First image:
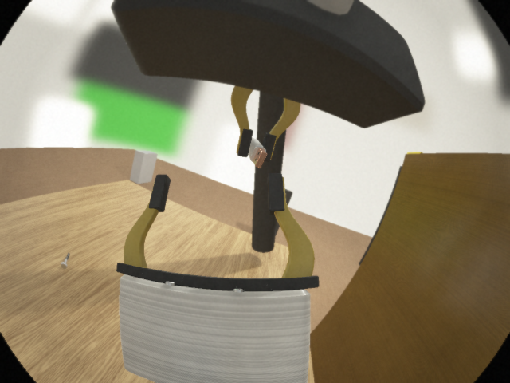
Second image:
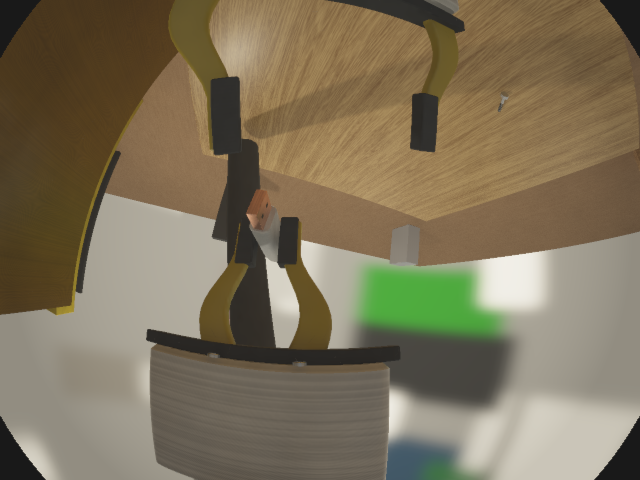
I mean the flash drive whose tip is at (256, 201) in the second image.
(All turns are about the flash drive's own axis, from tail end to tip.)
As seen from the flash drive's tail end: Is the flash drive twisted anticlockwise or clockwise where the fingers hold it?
anticlockwise
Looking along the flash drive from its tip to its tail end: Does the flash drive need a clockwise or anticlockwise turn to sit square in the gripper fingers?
anticlockwise
